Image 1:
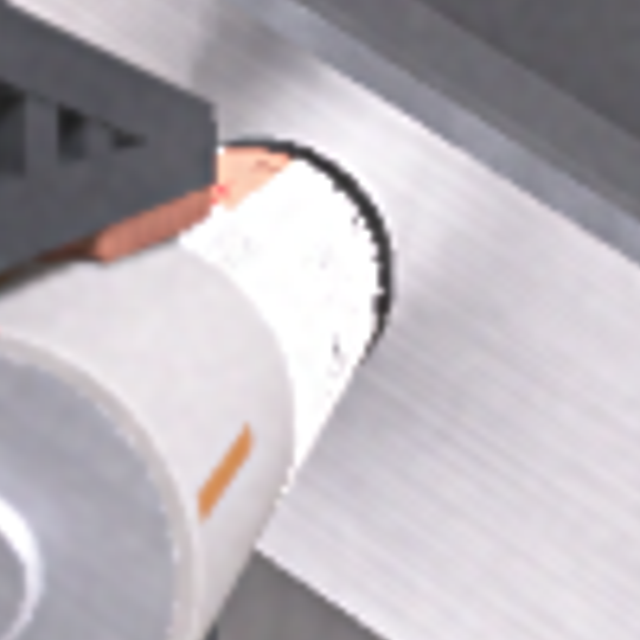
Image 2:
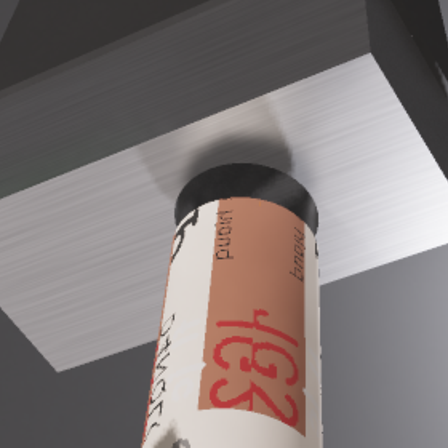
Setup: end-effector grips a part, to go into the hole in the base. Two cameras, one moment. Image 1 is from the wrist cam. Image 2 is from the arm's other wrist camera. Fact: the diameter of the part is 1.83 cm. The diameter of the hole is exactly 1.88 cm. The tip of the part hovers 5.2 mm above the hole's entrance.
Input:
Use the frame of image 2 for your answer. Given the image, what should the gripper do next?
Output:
It's lined up and straight, so push it straight in.
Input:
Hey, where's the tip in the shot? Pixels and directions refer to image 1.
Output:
(245, 283)
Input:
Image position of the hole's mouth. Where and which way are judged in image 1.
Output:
(261, 271)
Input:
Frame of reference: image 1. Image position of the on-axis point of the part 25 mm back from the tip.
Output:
(172, 356)
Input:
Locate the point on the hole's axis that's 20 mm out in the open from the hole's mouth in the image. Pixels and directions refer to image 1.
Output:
(210, 323)
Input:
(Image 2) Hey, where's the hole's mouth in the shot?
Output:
(246, 218)
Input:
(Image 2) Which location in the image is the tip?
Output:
(245, 249)
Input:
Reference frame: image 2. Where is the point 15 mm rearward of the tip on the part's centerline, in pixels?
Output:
(237, 359)
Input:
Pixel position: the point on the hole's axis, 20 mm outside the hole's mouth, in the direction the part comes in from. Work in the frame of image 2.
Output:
(236, 358)
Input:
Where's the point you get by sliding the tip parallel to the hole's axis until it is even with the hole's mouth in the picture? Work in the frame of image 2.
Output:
(247, 217)
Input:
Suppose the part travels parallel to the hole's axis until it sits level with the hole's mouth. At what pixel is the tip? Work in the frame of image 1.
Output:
(257, 271)
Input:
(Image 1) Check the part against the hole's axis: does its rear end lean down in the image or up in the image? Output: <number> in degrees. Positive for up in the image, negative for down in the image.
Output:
0
